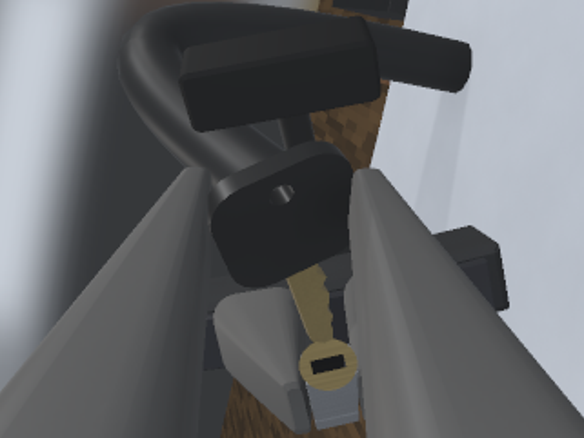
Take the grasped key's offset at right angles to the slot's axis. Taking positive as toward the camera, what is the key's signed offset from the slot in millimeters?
-2 mm
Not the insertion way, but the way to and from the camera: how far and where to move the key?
2 mm closer to the camera
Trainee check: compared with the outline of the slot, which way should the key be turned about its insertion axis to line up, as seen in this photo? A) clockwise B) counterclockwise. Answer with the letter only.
A
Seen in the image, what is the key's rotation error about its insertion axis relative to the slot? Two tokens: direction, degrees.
anticlockwise 14
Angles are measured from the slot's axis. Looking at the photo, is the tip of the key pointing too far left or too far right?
It's pointing too far right.
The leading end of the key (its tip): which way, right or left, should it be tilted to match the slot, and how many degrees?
Left, 6°
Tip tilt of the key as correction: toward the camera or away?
As correction, the tip should be tilted 6° away from the camera.
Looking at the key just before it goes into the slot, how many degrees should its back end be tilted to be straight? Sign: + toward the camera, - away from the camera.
+6°
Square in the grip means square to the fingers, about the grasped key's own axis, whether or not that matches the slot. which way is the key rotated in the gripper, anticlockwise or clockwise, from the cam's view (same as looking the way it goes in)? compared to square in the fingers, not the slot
anticlockwise
